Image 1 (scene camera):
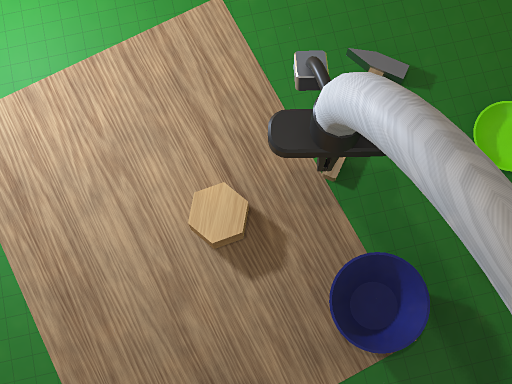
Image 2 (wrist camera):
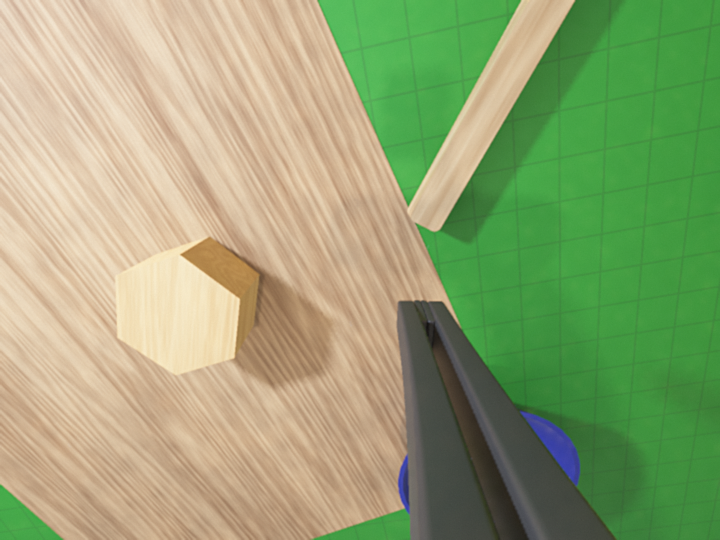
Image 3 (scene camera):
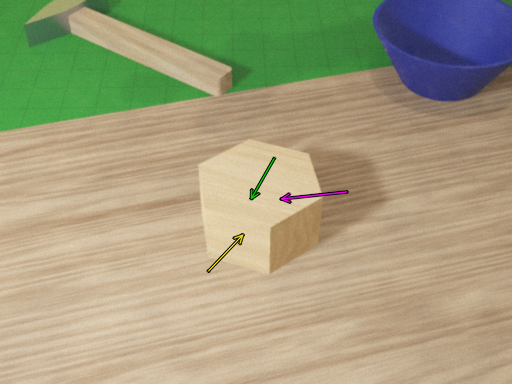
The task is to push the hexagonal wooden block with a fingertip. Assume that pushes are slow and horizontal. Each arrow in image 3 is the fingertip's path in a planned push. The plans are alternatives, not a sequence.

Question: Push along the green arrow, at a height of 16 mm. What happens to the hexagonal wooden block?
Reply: It slides, and turns counterclockwise by about 15° (seen from above).

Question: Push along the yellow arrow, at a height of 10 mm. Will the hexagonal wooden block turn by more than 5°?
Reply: No.
